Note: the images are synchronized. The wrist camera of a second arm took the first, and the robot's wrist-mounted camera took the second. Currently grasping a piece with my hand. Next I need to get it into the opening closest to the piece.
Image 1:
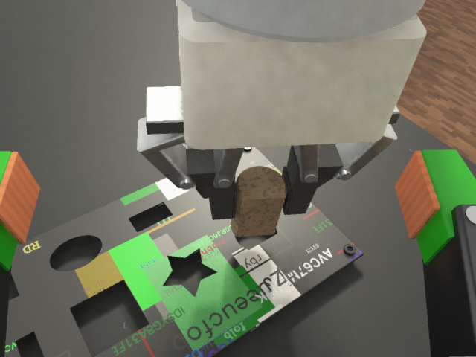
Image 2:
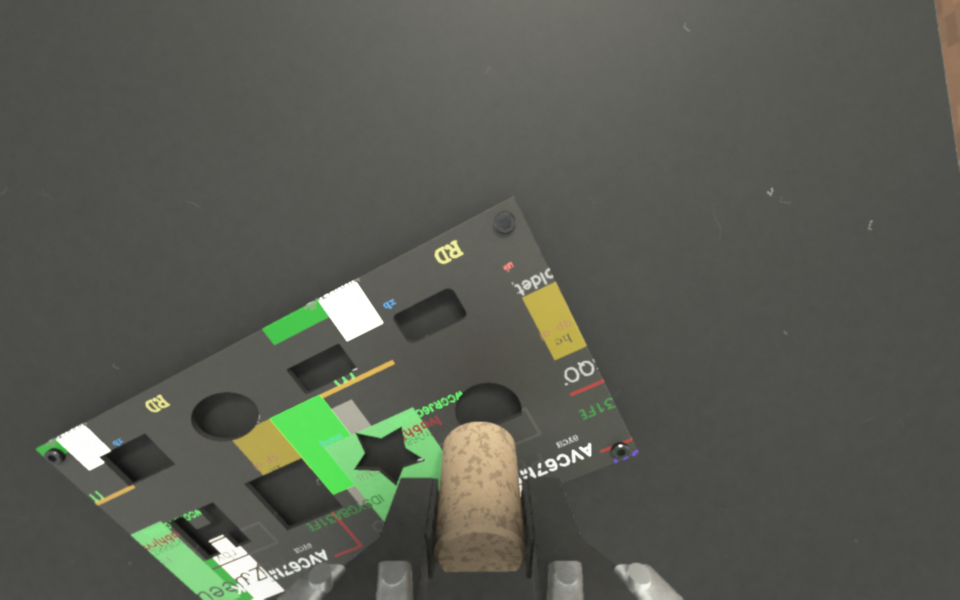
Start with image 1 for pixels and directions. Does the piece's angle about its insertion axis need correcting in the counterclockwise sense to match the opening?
Yes.
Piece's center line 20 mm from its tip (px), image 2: (479, 502)
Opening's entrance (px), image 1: (255, 233)
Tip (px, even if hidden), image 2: (479, 446)
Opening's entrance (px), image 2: (488, 411)
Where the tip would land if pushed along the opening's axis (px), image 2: (479, 421)
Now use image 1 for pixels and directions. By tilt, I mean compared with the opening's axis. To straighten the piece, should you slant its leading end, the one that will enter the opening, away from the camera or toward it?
toward
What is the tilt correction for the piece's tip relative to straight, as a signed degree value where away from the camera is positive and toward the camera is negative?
-6°
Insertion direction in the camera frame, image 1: [-0.04, 0.67, 0.74]
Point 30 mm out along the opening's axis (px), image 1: (260, 196)
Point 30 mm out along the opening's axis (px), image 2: (489, 477)
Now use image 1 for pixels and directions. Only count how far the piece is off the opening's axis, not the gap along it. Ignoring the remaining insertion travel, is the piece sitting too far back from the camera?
No.
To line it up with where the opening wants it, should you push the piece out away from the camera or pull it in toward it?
Push out
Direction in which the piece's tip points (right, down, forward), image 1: [-0.08, 0.59, 0.81]
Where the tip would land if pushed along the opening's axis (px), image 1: (251, 239)
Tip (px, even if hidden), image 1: (253, 225)
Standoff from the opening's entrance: 13 mm
